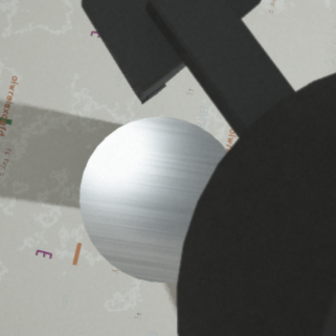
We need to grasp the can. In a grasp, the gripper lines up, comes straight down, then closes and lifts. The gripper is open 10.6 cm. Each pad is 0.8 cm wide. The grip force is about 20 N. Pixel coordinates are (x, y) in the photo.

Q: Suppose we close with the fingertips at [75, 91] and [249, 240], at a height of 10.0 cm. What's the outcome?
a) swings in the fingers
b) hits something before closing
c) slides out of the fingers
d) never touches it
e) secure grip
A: e
